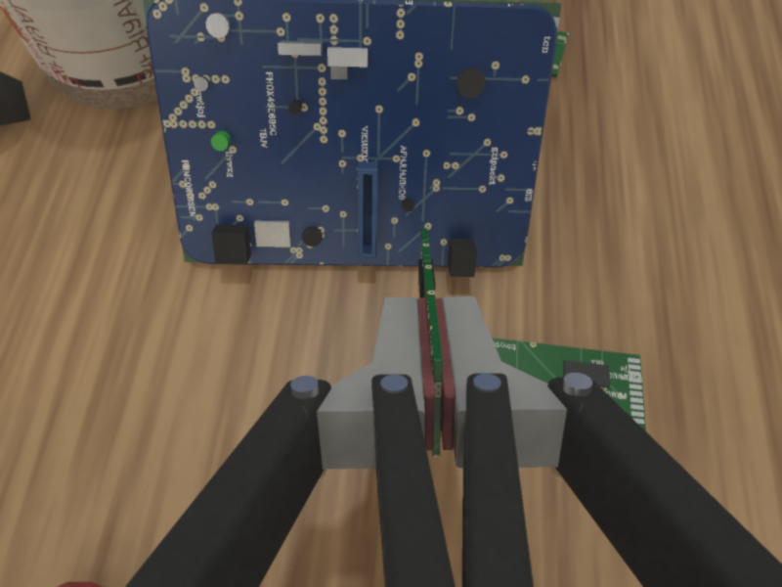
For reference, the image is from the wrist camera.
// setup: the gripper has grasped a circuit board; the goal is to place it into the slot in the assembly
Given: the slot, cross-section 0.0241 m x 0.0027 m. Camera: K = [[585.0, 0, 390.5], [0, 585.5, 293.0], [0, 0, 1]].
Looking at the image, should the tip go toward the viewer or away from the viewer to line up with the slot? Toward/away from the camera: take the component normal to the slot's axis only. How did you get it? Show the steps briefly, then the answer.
Tip at x=423, y=266, slot at x=367, y=215
Gap along the axis ≈ 11.8 mm
Pushed straight in, it lands at x=420, y=248
Its miss has a component of 37.3 px away from the viewer
Scale that way ≈ 3.18 px/mm
Offset = 37.3 / 3.18 = 11.7 mm
Answer: Toward
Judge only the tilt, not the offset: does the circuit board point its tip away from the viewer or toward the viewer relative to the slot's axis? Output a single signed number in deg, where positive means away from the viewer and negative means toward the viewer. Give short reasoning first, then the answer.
If it were straight, the circuit board would be seen about 27° from end-on
It's seen about 26° from end-on
Its rear end leans 27 - 26 = 1° toward the viewer, so its tip points away from the viewer
Answer: +1
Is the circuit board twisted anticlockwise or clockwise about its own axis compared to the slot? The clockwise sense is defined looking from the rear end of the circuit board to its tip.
Anticlockwise
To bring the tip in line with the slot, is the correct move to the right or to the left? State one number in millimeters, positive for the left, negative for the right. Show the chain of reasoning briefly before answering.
Tip at x=423, y=266, slot at x=367, y=215
Gap along the axis ≈ 11.8 mm
Pushed straight in, it lands at x=420, y=248
Its miss has a component of 50.4 px to the right
Scale that way ≈ 3.43 px/mm
Offset = 50.4 / 3.43 = 14.7 mm
Answer: +14.7
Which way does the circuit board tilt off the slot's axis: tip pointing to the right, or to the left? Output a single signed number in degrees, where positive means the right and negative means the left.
+2
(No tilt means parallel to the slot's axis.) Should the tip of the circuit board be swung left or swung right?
It should be swung left.
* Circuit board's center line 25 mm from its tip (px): x=427, y=311
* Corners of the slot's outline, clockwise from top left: x=362, y=174, x=372, y=174, x=371, y=253, x=362, y=253
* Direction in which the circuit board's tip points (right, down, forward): [0.01, -0.48, 0.88]
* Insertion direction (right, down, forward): [-0.03, -0.48, 0.88]
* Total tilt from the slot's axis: 2°
